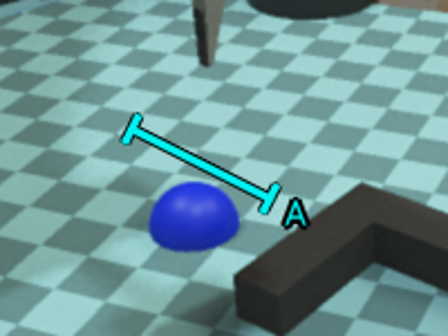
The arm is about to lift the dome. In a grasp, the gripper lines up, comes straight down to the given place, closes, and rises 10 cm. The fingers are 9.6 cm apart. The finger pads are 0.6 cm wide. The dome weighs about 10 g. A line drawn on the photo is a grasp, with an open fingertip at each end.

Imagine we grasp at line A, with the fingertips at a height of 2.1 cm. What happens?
The fingers miss it, and close on air.
